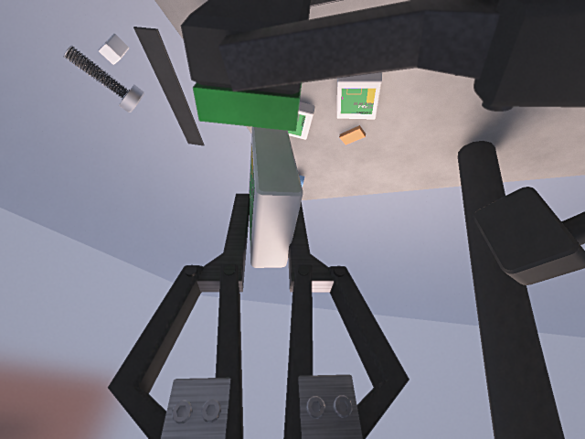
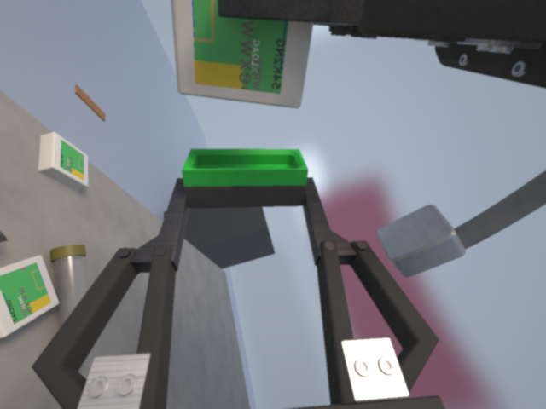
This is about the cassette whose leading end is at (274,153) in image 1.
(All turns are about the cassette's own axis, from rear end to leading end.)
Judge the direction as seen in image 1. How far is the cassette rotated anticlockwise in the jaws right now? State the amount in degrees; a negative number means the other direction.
4.9

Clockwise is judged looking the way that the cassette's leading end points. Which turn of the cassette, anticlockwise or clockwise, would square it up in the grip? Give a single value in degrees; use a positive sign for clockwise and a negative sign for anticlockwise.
-4.9

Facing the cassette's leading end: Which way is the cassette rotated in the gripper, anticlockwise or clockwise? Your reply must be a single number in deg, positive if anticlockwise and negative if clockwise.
4.9
